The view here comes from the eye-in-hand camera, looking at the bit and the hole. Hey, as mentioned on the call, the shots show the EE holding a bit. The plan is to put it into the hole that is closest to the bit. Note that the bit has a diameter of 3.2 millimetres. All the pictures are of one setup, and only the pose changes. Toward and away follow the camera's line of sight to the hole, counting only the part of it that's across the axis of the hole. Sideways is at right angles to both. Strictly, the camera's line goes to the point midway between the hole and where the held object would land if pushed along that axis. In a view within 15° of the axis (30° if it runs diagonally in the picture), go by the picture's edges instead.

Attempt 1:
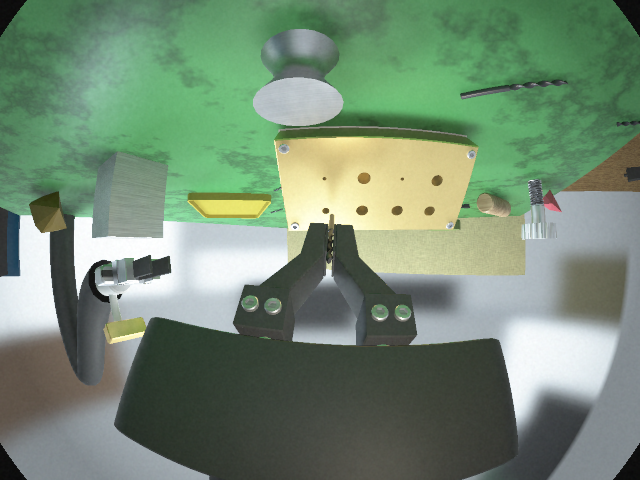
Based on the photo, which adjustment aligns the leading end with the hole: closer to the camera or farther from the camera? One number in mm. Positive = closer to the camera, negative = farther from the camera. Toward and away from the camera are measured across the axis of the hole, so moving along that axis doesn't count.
-1
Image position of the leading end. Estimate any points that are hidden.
[332, 215]

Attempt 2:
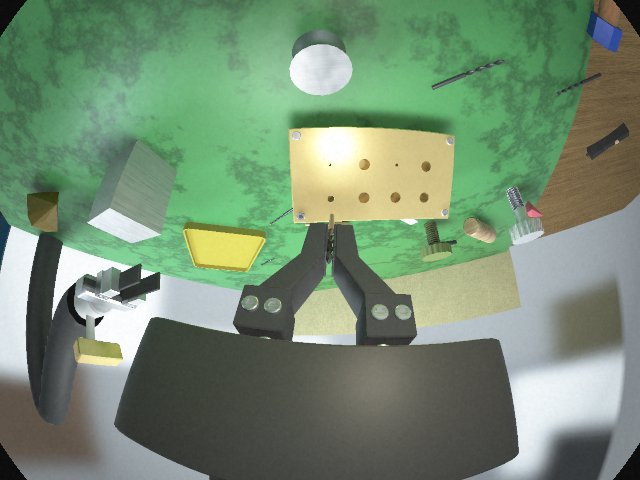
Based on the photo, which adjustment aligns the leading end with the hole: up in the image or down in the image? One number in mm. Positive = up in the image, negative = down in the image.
+7
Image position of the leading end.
[332, 215]

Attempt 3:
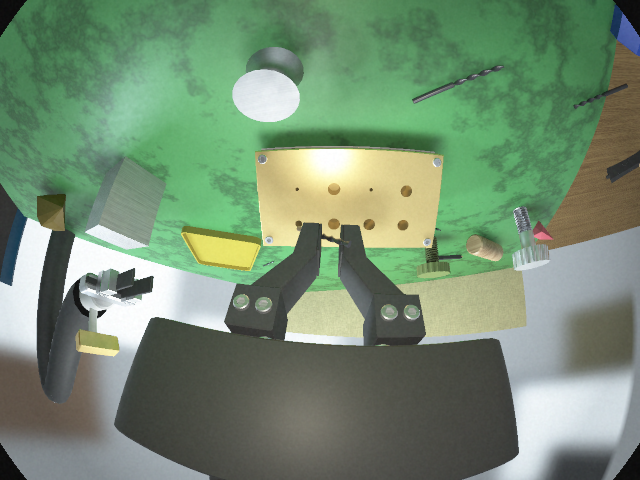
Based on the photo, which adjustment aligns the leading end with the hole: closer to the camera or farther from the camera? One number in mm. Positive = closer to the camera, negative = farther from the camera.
-2
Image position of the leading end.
[298, 228]

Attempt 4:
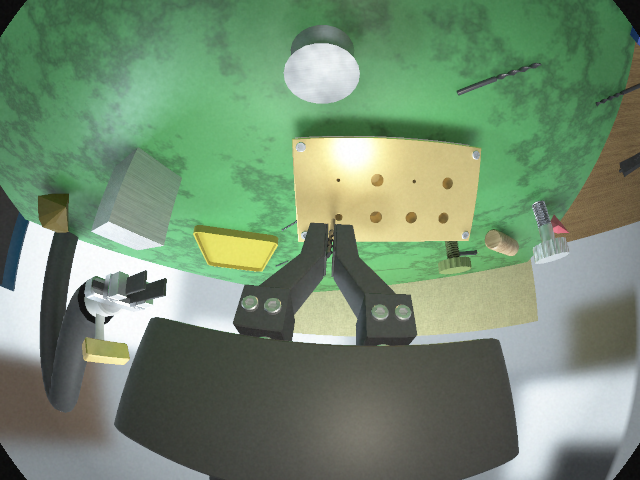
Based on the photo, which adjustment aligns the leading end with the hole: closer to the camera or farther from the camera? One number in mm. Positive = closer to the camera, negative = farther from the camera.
+2
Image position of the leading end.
[333, 220]

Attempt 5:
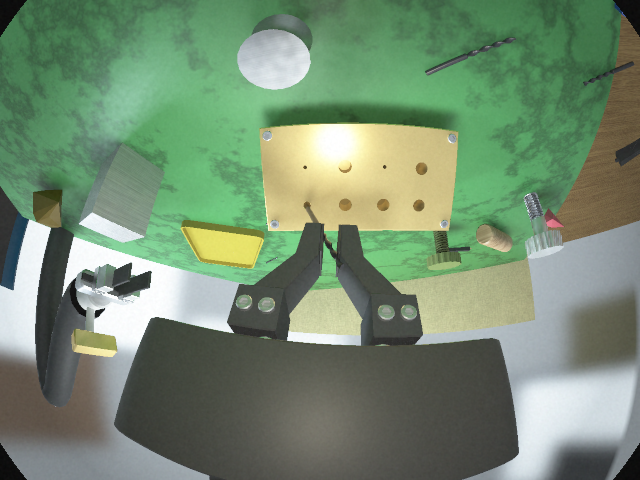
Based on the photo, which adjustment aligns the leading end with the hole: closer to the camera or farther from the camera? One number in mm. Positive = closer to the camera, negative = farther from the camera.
+1
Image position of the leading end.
[307, 208]

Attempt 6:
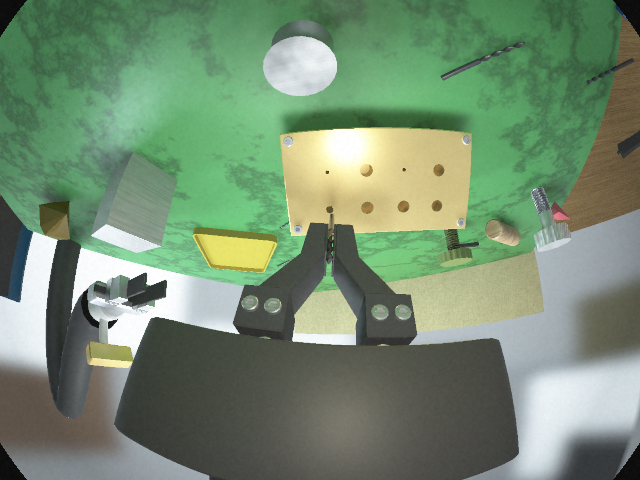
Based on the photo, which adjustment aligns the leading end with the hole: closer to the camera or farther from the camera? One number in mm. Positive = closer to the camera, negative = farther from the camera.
+4
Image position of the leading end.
[332, 215]

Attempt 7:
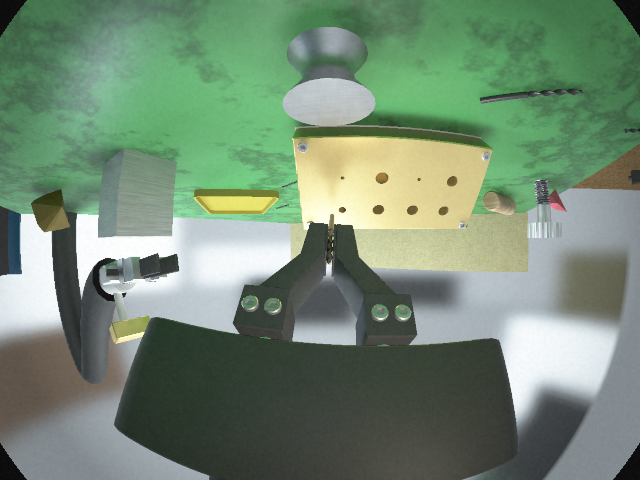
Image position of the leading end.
[332, 215]
